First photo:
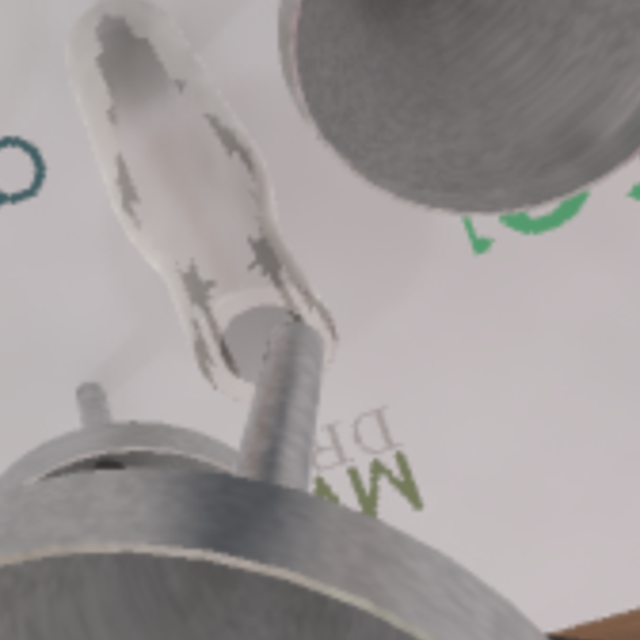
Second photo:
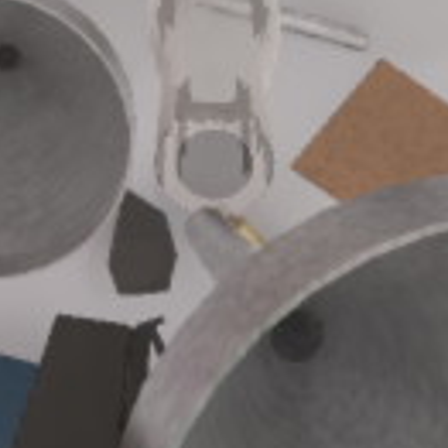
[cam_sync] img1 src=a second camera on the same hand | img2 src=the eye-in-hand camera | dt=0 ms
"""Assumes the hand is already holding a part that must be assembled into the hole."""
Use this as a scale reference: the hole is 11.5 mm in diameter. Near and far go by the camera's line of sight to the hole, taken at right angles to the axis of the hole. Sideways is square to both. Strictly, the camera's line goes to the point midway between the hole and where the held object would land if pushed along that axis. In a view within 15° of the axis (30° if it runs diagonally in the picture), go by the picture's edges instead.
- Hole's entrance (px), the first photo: [265, 345]
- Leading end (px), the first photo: [296, 345]
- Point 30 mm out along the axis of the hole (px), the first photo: [319, 455]
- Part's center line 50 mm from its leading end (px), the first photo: [247, 597]
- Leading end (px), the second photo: [206, 228]
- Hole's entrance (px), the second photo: [214, 164]
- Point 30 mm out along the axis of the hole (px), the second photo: [215, 259]
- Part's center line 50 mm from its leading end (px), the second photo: [336, 381]
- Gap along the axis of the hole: 1.11 cm
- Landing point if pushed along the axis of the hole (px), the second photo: [206, 195]
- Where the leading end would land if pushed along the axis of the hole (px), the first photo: [277, 309]
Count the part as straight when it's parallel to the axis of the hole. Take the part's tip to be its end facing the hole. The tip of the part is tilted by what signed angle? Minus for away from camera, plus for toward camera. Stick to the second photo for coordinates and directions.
-7°
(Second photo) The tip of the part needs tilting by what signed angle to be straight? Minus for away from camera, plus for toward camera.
+7°
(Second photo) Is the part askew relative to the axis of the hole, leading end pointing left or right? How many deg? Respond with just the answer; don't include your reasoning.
Left, 17°
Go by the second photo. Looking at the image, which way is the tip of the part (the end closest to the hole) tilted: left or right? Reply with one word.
left
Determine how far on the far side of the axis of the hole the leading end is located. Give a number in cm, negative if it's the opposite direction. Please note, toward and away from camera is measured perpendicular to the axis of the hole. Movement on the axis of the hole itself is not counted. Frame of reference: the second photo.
0.50
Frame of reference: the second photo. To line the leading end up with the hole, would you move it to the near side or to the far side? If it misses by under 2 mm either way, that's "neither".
Near side
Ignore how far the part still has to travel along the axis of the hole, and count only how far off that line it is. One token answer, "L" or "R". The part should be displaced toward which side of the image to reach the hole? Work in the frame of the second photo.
R
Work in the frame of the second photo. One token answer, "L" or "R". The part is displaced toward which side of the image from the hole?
L
